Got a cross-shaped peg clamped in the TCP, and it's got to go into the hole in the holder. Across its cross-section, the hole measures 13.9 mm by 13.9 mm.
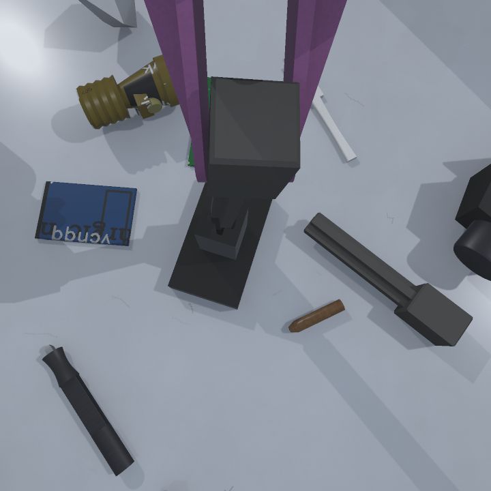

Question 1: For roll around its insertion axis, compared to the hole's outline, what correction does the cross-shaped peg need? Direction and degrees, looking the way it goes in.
Clockwise 18°
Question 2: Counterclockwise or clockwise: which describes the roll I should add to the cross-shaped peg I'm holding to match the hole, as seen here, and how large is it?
Clockwise, 18°.
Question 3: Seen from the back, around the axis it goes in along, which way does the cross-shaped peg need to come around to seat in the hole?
Clockwise
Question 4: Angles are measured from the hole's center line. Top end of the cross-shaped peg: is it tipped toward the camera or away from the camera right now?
toward
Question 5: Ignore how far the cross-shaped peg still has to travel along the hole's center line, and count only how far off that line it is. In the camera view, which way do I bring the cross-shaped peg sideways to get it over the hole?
To the left
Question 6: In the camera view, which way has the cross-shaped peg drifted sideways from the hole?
To the right
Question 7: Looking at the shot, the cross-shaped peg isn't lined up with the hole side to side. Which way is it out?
Right
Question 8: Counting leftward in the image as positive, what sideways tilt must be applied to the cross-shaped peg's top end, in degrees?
5°
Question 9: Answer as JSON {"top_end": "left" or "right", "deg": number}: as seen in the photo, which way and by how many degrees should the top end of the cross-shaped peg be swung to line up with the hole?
{"top_end": "left", "deg": 5}
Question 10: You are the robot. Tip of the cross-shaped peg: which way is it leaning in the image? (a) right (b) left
b
